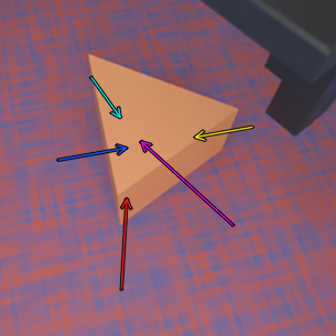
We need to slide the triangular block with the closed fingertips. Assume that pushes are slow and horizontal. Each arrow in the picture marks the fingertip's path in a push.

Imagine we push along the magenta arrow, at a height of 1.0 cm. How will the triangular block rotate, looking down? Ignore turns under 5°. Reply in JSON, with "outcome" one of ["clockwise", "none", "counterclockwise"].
{"outcome": "none"}
